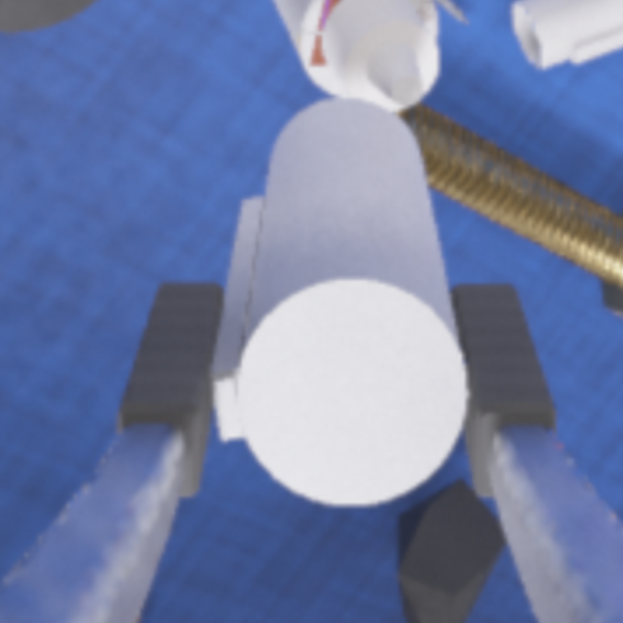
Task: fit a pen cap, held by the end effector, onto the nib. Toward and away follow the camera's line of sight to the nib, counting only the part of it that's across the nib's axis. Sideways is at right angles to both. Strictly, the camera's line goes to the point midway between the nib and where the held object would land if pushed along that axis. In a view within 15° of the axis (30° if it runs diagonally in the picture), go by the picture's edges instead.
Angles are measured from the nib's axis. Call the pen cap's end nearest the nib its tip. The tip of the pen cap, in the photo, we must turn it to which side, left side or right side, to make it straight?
left

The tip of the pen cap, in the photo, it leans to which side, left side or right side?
right

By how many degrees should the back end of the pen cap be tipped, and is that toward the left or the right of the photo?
9°, toward the right.

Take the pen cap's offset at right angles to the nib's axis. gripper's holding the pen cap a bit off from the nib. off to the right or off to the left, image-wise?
to the left

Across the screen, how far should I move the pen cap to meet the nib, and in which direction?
12 mm to the right

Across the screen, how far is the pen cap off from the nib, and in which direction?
12 mm to the left

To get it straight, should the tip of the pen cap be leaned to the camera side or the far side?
Lean it 15° to the camera side.
